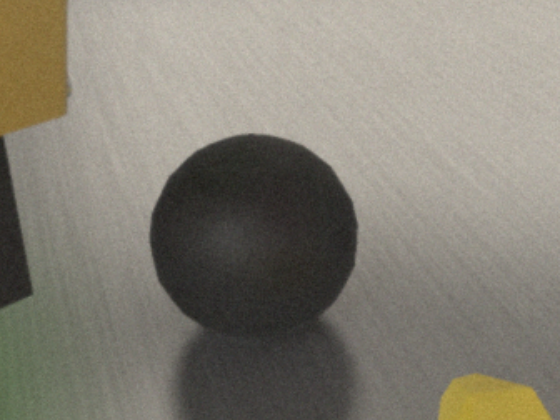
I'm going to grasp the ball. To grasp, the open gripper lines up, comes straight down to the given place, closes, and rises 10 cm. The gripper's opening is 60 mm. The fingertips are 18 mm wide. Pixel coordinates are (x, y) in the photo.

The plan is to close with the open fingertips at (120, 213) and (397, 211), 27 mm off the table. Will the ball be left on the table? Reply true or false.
false
